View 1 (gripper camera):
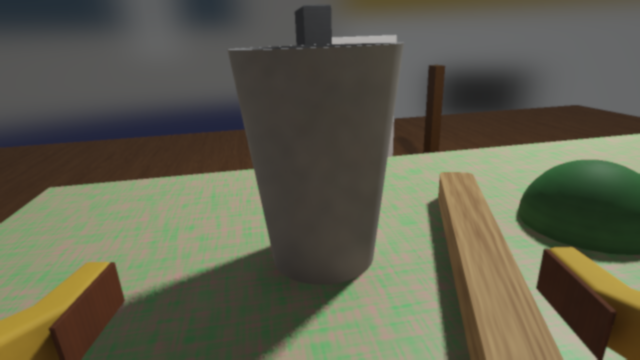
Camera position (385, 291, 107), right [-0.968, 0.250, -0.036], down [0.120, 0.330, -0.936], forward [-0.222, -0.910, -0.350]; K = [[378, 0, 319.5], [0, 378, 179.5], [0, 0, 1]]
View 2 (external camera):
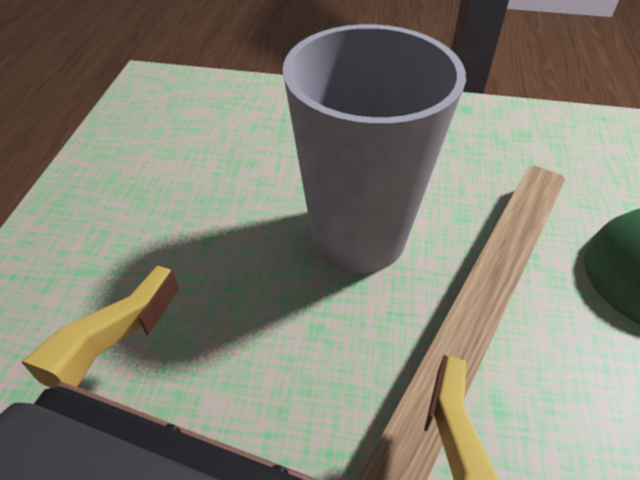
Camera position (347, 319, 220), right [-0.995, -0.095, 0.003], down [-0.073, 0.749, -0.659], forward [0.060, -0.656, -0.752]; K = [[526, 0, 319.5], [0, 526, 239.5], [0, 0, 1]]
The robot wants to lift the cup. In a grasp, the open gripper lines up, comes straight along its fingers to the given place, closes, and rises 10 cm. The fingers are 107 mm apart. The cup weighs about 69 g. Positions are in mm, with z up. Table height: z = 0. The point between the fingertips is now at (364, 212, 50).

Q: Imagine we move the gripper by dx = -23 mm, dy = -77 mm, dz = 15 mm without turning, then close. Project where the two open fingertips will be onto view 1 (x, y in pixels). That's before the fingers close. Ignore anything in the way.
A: (210, 143) and (453, 134)

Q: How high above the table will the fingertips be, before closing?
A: 65 mm

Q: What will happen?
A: It's held firmly, and lifts cleanly.
